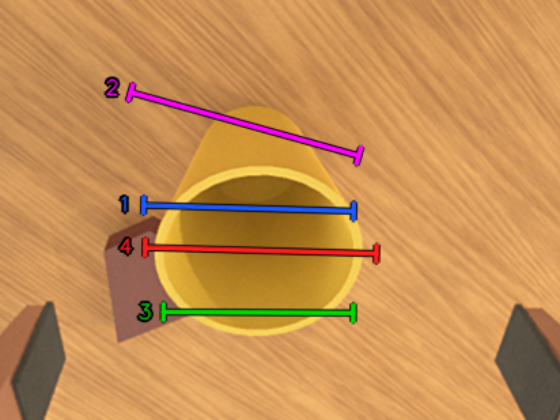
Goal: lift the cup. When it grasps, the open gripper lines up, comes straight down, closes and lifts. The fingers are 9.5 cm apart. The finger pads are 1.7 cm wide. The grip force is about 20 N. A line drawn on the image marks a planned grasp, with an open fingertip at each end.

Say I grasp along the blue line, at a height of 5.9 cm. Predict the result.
It's held firmly, and lifts cleanly.
